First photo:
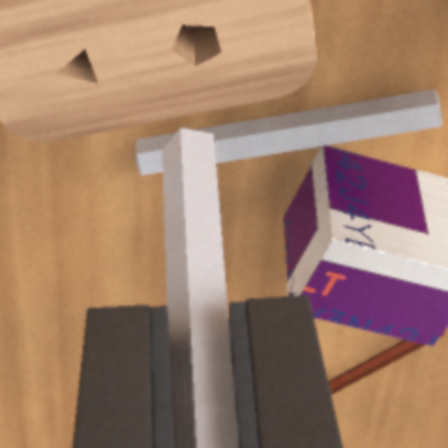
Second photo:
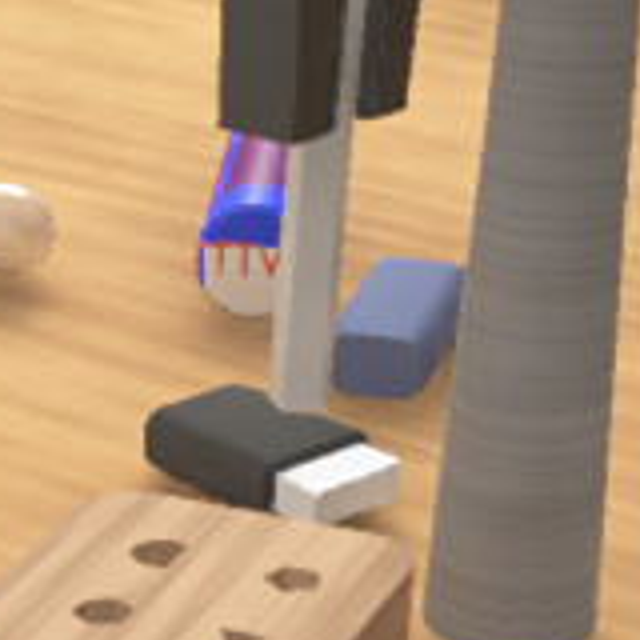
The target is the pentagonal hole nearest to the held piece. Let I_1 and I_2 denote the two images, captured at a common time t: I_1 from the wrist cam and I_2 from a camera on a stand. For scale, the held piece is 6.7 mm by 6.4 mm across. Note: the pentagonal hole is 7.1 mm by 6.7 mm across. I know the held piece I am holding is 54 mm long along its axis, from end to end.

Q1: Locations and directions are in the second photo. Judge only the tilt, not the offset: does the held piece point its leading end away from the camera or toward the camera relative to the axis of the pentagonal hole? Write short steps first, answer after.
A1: If it were straight, the held piece would be seen about 68° from end-on
It's seen about 70° from end-on
Its back end leans 70 - 68 = 2° away from the camera, so its leading end points toward the camera
Final answer: Toward

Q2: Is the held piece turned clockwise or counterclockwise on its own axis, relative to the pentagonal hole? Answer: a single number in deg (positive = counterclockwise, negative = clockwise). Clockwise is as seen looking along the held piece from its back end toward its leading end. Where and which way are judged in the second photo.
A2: -12

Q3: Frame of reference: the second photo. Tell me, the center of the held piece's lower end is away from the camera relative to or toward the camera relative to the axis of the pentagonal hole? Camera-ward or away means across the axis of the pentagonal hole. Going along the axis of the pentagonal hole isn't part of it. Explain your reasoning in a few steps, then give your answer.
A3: The second photo: leading end at (298, 405), pentagonal hole at (293, 579)
The first photo: leading end at (190, 145), pentagonal hole at (196, 44)
Let g be the gap along the axis, d the offset away from the second photo's camera, and s the offset to the right in the second photo
s ≈ -0.3 mm
In the second photo it looks 19.1 mm out along the axis: 0.9 g + 0.43 d = 19.1
In the first photo it looks -0.7 mm across the axis (right is positive): 0.82 d + 0.57 s = -0.7
Solving: g = 21.5 mm, d = -0.6 mm
Final answer: Toward

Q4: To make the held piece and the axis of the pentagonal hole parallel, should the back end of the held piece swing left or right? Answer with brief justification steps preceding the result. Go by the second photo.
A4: Leading end at (298, 405)
20 mm back along its center line: (314, 224)
If it were straight, that would be at (306, 225)
The difference has a component of 8.2 px right
At about 9.43 px/mm, that's 8.2 / 9.43 = 0.9 mm
Its back end leans asin(0.9 / 20) = 3° that way, so its leading end points left
Final answer: Left
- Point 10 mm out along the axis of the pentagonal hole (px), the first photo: (196, 88)
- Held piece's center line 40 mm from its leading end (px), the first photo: (206, 408)
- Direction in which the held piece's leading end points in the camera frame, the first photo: [-0.04, -0.73, 0.69]
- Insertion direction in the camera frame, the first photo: [0.01, -0.71, 0.70]
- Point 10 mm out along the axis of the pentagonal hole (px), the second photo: (297, 499)
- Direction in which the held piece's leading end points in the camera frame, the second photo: [-0.06, 0.84, 0.54]
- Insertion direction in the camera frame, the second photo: [-0.02, 0.83, 0.56]
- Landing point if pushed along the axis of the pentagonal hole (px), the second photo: (291, 581)
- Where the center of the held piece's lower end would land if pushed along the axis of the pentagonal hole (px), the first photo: (191, 45)
